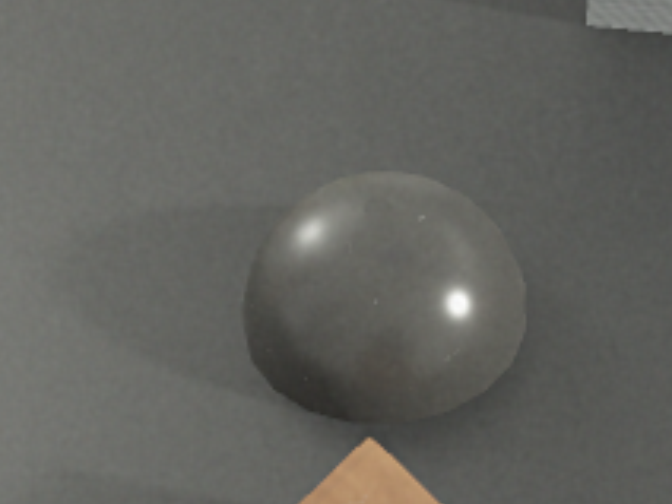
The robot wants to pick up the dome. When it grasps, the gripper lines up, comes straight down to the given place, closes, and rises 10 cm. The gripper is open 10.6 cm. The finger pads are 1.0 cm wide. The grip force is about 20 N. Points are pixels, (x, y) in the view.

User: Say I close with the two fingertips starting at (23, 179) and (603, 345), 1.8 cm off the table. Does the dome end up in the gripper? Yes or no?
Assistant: No
